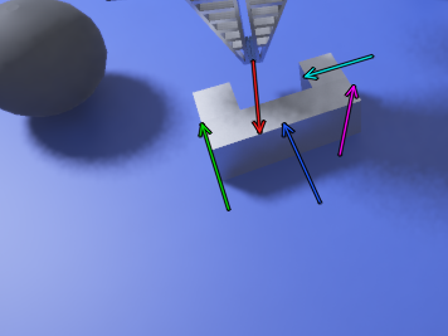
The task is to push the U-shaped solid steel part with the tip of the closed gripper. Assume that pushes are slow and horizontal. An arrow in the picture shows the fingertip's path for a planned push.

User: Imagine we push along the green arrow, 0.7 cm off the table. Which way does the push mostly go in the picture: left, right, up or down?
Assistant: up

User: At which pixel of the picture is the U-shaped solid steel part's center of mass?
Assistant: (280, 117)

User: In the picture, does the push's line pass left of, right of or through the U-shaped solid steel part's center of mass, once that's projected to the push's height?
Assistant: Left of it

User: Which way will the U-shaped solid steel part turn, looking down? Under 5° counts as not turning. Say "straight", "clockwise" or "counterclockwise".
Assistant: clockwise
